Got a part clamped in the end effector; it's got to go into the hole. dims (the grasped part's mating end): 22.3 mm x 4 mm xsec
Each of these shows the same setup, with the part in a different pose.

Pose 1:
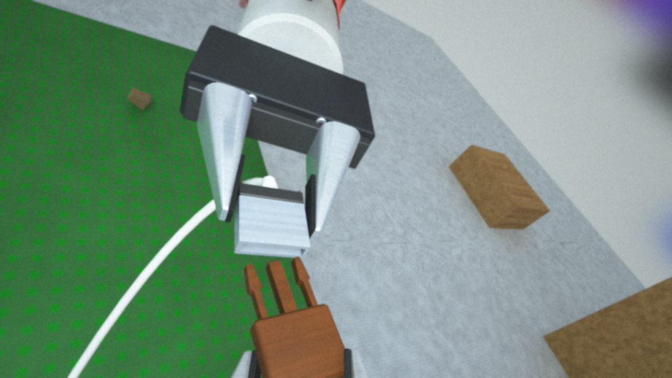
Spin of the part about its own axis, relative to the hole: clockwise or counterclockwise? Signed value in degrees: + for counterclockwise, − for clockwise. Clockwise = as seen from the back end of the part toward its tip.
-0.1
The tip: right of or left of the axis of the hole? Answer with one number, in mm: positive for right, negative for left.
-1
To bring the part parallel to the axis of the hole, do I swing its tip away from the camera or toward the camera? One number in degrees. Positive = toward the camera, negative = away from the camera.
-4.2
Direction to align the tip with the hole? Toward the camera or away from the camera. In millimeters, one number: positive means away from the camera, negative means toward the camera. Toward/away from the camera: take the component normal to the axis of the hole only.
-2
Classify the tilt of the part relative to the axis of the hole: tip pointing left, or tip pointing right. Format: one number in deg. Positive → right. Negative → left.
-13.1

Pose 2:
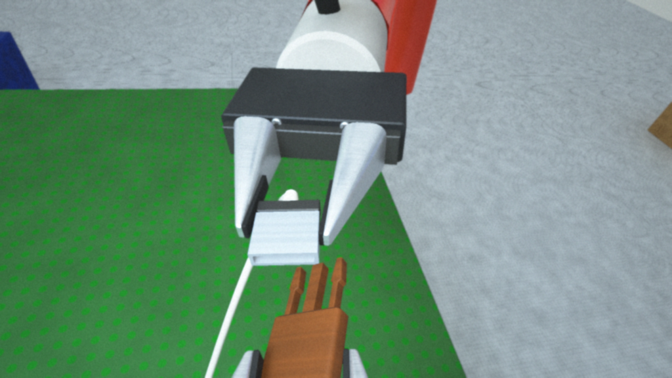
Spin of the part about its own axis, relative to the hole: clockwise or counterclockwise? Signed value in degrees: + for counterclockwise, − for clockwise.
29.3
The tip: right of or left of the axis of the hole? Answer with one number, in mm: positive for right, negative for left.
14
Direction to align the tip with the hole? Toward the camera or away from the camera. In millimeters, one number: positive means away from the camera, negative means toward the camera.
2
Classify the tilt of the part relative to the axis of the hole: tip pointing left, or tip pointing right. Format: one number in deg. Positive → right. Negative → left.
8.5

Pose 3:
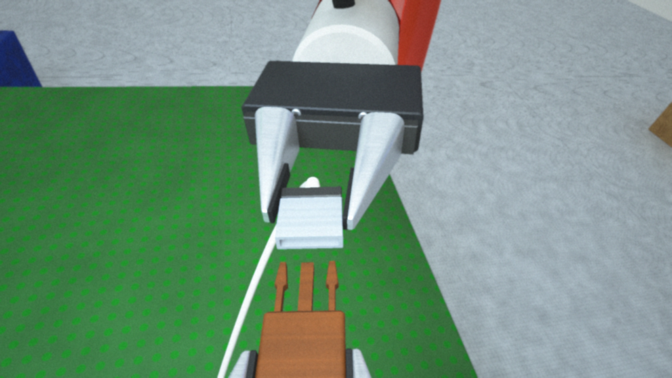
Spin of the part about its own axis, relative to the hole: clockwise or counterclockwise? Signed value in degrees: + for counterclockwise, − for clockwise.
0.0
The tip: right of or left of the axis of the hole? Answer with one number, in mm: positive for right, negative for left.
0
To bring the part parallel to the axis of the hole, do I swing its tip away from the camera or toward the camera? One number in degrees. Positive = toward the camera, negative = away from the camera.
0.0
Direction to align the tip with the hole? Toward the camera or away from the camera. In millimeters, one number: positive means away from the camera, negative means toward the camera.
0
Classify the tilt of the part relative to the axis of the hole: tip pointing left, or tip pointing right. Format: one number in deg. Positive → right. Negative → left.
0.0

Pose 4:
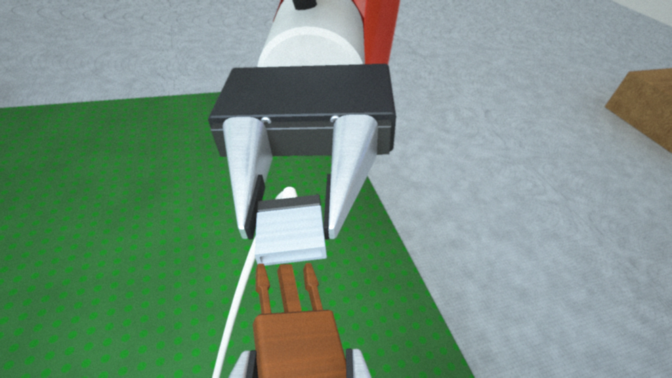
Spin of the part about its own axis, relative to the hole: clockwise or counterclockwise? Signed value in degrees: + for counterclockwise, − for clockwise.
-23.6
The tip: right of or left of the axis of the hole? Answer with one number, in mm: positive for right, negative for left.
-3
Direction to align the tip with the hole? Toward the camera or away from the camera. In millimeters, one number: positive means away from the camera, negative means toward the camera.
0
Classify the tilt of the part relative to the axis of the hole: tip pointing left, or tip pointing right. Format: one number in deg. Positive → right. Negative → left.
-8.6

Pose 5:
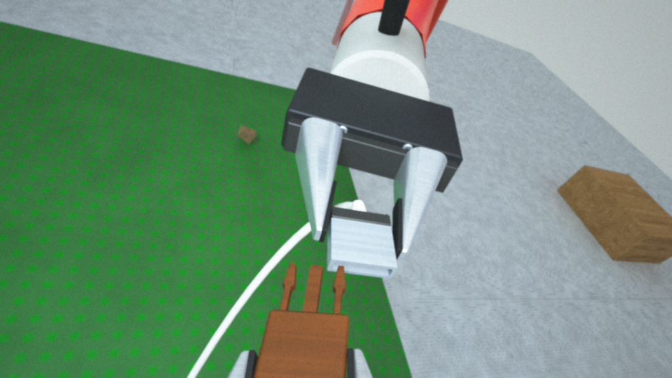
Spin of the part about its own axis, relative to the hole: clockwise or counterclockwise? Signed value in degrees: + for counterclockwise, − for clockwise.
15.0
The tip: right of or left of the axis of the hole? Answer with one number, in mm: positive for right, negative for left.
-17
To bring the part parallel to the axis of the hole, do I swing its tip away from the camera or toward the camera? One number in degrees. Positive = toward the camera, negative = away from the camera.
2.1
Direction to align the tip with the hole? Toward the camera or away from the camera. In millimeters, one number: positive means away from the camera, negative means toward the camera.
4
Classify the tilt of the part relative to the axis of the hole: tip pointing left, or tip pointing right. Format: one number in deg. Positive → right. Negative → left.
5.5

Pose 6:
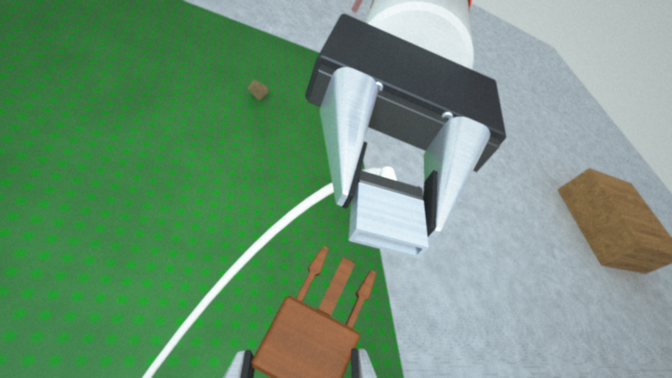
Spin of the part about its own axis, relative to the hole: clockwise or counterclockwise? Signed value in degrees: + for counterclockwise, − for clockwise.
7.0
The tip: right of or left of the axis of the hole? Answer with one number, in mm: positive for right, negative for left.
-13
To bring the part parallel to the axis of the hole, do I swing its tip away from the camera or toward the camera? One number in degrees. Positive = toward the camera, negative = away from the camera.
-13.9
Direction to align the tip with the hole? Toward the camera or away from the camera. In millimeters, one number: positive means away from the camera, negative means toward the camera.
-5
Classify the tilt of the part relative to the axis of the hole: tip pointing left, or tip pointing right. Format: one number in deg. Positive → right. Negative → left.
22.2

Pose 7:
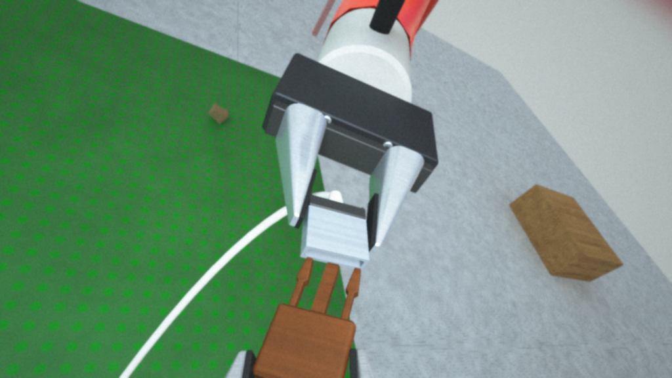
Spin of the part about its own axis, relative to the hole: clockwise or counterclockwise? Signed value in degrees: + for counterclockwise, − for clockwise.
23.5
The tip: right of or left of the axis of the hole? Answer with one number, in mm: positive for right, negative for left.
-1
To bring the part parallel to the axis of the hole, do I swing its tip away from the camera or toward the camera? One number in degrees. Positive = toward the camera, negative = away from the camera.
-2.3
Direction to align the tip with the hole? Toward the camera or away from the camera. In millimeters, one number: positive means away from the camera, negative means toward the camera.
5
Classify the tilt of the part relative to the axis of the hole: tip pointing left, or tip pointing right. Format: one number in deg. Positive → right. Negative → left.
15.9

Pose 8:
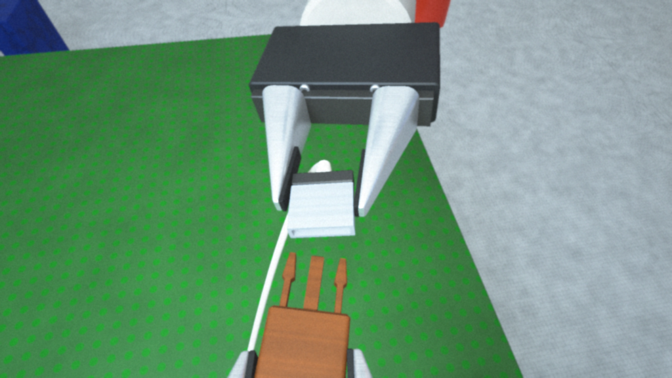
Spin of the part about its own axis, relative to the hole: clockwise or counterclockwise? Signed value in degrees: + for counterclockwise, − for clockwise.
-9.6
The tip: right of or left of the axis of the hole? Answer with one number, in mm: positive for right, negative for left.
-1
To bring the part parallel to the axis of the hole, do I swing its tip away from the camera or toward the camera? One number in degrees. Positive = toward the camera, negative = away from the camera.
0.3
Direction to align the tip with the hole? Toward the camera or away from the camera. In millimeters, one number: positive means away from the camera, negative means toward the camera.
5
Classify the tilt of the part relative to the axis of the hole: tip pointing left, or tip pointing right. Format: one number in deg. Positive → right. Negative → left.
5.0
